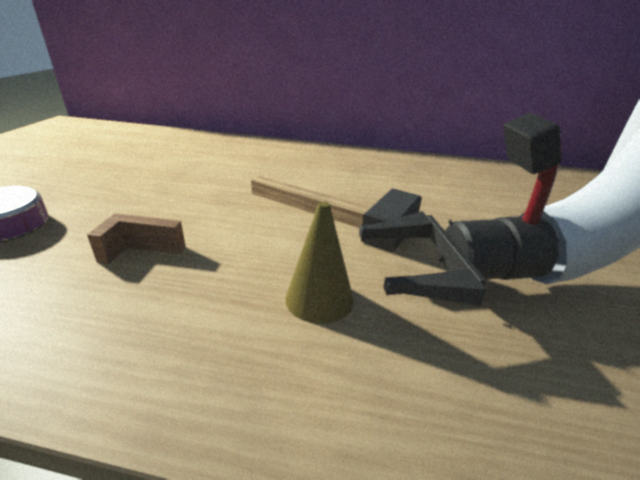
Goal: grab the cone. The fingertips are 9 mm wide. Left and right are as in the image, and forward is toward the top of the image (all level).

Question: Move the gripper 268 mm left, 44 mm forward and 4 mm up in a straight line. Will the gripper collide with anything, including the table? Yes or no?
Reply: Yes
